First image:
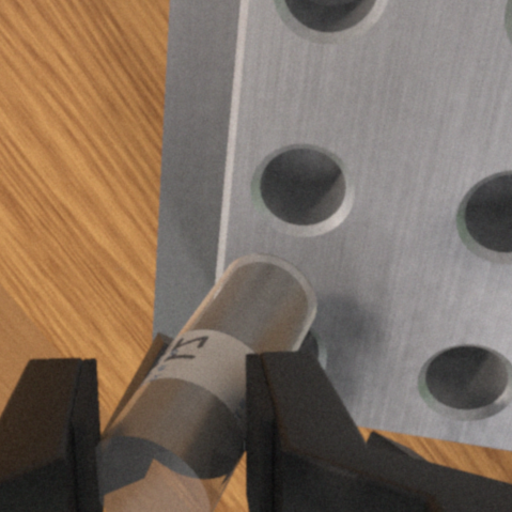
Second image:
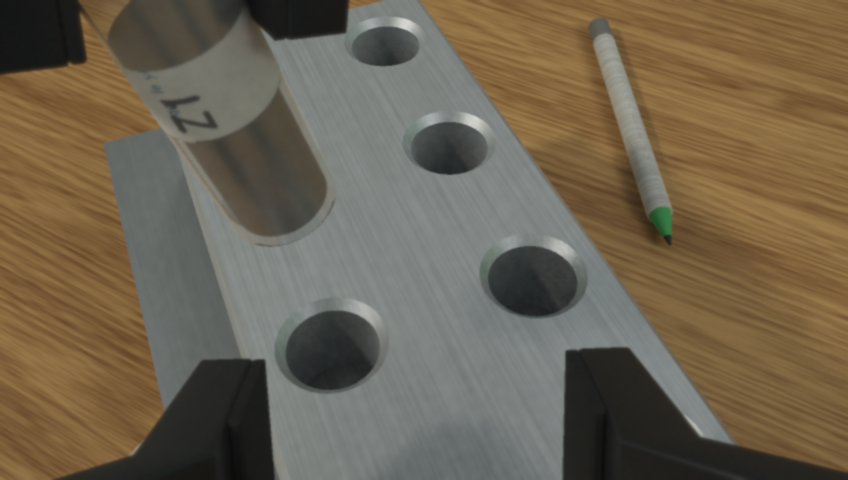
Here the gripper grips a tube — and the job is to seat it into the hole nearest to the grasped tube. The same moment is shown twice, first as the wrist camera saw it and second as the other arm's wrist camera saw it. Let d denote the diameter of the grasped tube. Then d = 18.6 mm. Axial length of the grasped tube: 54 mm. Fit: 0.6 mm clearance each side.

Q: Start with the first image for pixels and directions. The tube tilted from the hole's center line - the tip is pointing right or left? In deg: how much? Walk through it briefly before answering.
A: Tip at [269, 294]
50 mm back along its center line: [158, 472]
If it were straight, that would be at [238, 488]
The difference has a component of 82.0 px left
At about 7.17 px/mm, that's 82.0 / 7.17 = 11.4 mm
Its rear end leans asin(11.4 / 50) = 13° that way, so its tip points right
Answer: 13 degrees right
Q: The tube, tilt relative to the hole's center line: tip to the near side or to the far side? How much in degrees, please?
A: 1 degree to the near side
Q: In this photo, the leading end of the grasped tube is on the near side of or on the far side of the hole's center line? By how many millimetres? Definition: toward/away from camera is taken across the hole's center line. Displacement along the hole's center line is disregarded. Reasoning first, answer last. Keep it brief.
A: The first image: tip at [269, 294], hole at [302, 191]
The second image: tip at [285, 203], hole at [331, 343]
Let g be the gap along the axis, d the offset away from the first image's camera, and s the offset to the right in the first image
s ≈ -3.6 mm
In the first image it looks 19.8 mm out along the axis: 0.44 g + 0.9 d + 0.02 s = 19.8
In the second image it looks 24.3 mm out along the axis: 0.56 g - 0.81 d + 0.13 s = 24.3
Solving: g = 44.6 mm, d = 0.3 mm
Answer: 0.3 mm to the far side
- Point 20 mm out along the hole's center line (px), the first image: [297, 232]
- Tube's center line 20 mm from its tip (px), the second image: [237, 124]
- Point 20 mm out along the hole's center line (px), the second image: [321, 284]
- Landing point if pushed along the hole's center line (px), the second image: [315, 350]
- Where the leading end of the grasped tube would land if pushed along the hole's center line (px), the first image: [286, 191]
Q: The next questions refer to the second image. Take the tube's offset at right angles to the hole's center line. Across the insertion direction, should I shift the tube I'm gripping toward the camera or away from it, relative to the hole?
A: I should shift it away from the camera.
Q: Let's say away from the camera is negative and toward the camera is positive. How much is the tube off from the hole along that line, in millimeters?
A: +1.0 mm
